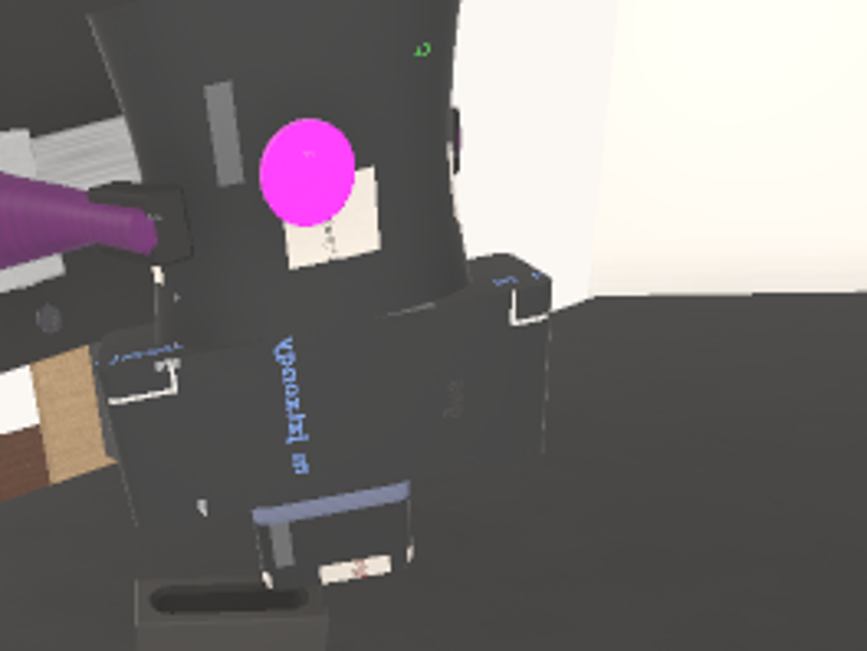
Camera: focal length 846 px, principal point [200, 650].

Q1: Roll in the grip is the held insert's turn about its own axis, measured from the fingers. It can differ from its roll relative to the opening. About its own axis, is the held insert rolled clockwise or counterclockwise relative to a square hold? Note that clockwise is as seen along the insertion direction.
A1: Clockwise
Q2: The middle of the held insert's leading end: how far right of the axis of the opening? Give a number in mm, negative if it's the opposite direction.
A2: +17.0
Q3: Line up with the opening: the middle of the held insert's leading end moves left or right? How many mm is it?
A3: Left, 17.0 mm
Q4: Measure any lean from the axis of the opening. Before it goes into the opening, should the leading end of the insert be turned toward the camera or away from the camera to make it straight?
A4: away
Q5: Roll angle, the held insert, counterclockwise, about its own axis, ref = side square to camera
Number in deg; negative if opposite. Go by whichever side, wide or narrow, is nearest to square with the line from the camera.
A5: +7
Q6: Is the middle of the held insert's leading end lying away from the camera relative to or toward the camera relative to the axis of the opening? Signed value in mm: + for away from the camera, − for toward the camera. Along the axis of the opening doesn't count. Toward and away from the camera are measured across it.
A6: +4.5
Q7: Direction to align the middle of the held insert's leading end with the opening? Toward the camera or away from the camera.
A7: Toward
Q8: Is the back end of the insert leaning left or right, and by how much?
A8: Left, 12°
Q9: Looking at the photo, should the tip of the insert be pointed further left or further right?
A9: It should be pointed further left.
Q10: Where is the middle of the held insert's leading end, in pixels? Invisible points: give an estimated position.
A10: [337, 572]
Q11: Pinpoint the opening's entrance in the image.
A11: [229, 597]
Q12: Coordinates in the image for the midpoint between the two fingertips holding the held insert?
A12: [316, 184]
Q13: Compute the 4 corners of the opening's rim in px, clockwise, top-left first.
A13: [156, 589], [299, 584], [304, 605], [156, 610]
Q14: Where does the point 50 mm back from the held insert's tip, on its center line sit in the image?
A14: [303, 238]
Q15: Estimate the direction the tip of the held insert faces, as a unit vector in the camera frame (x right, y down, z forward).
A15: [0.18, 0.80, 0.58]
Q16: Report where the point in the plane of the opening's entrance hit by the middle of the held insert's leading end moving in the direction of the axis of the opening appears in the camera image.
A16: [335, 589]
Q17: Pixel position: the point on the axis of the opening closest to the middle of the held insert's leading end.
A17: [230, 581]
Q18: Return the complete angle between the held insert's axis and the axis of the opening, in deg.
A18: 12°
